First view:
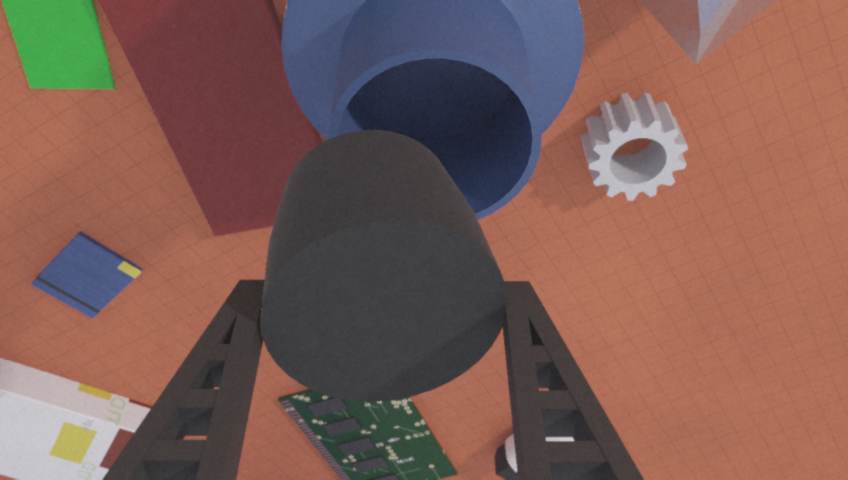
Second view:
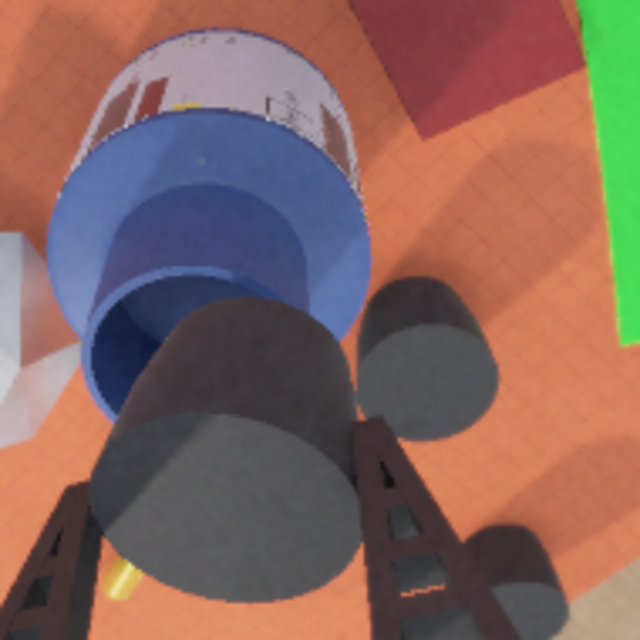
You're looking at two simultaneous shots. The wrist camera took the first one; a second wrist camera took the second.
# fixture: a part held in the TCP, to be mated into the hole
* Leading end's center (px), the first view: [367, 201]
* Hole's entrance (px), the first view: [434, 146]
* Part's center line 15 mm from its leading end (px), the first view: [376, 257]
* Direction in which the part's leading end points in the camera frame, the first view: [-0.14, -0.62, 0.77]
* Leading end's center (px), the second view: [255, 375]
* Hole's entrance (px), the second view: [195, 366]
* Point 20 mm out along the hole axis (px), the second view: [187, 445]
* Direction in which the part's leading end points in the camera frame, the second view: [0.13, -0.65, 0.74]
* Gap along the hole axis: 11.6 mm
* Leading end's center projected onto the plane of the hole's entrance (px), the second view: [257, 332]
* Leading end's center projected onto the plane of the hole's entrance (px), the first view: [370, 162]
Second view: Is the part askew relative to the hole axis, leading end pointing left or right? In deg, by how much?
Right, 7°
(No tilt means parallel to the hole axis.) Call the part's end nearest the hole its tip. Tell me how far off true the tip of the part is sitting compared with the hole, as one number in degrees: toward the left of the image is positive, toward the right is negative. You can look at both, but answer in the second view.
-7°
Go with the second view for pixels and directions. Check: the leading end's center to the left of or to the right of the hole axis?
Right
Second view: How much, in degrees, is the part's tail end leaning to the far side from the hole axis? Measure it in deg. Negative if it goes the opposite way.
4
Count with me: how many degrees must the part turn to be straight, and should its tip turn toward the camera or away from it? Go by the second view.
4 degrees, away from the camera.
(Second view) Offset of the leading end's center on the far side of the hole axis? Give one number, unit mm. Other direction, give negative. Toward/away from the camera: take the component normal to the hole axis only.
-7.6
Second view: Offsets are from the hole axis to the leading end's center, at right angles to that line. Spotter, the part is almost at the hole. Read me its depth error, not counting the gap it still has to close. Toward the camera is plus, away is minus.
+7.6 mm
